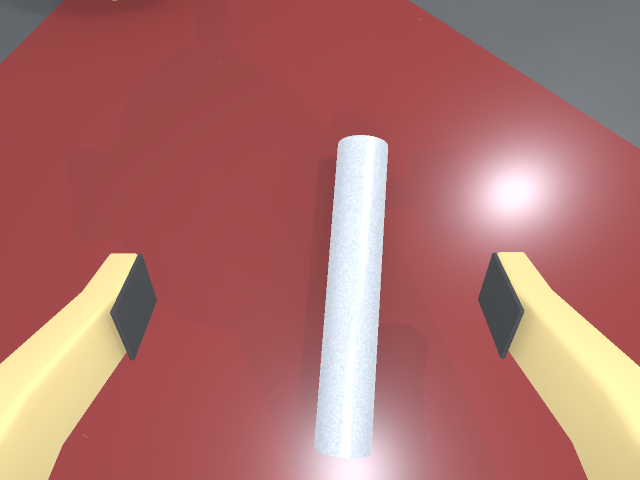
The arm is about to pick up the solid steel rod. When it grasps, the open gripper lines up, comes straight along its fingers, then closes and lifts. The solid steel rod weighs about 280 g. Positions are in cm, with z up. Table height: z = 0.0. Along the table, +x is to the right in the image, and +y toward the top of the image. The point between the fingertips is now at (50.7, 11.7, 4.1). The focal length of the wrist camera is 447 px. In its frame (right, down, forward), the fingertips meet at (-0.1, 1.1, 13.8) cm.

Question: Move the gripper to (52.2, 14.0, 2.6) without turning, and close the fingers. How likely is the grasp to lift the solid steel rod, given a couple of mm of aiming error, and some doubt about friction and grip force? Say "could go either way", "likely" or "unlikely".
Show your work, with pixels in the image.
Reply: Open fingertips: (213, 217) and (505, 216)
Their height above the table: 2.6 cm
Way in: clear.
The fingers overlap it by 0.3 cm from their tips.
They meet a corner or a slope.
That's too steep for friction to hold.
Answer: unlikely
